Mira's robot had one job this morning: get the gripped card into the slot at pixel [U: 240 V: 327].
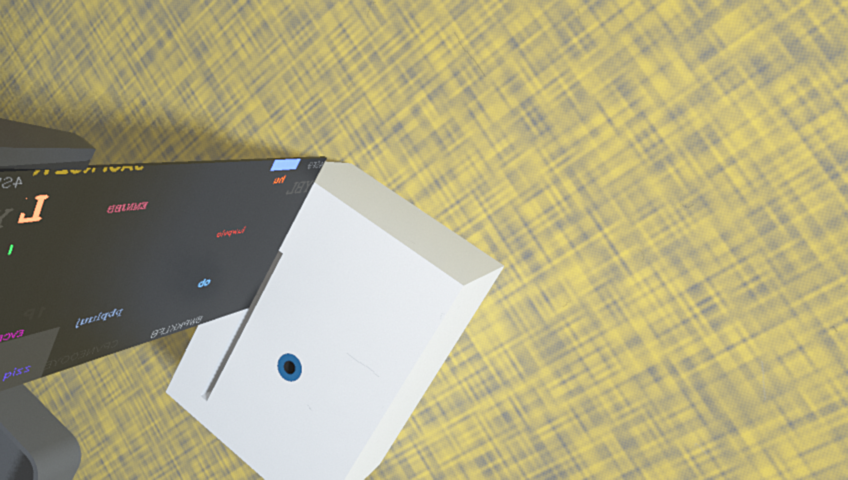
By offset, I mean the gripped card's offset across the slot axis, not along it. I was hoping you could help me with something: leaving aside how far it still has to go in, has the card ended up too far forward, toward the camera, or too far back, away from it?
forward
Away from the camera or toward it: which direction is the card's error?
Toward the camera.
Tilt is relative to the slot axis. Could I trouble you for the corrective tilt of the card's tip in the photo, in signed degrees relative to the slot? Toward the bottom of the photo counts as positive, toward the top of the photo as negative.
+1.9°
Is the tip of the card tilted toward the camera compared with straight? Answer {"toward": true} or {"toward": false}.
{"toward": true}
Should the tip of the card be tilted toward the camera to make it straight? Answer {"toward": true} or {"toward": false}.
{"toward": false}
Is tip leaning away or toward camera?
toward
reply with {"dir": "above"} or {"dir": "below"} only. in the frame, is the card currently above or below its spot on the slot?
{"dir": "above"}
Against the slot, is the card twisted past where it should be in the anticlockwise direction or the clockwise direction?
clockwise
